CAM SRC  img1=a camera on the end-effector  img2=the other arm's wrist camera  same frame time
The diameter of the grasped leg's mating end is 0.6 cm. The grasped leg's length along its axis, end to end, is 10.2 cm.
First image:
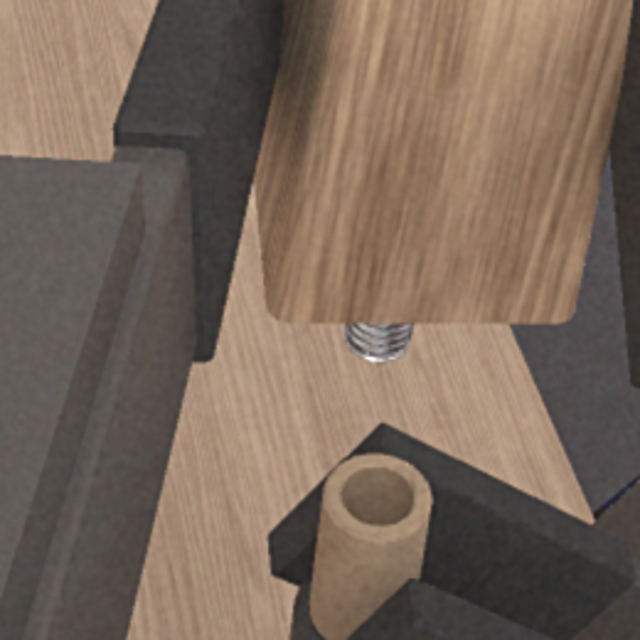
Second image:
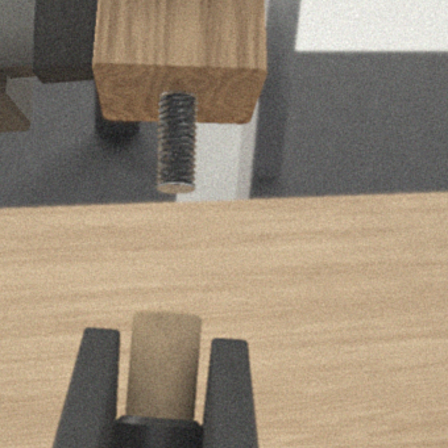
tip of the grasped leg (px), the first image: (376, 338)
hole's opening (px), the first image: (378, 493)
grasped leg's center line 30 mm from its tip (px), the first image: (439, 52)
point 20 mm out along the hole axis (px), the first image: (402, 325)
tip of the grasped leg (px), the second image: (176, 189)
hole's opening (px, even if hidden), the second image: (167, 314)
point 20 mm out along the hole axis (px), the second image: (178, 178)
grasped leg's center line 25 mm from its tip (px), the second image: (180, 23)
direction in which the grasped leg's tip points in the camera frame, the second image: [-0.03, 1.00, -0.02]
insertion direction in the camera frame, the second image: [-0.08, 0.99, -0.07]
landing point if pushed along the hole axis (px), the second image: (165, 316)
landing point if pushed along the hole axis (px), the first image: (354, 497)
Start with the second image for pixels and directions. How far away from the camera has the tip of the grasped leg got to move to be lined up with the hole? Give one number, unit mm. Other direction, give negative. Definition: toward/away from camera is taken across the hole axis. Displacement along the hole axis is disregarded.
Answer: -2.3
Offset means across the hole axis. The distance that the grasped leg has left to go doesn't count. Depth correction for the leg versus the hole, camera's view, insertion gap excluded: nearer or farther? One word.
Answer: nearer
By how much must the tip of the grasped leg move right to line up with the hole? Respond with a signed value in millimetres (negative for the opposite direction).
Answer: 0.3
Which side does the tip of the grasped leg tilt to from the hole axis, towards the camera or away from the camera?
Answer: away
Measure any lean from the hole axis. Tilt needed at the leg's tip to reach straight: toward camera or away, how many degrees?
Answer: Toward, 3°
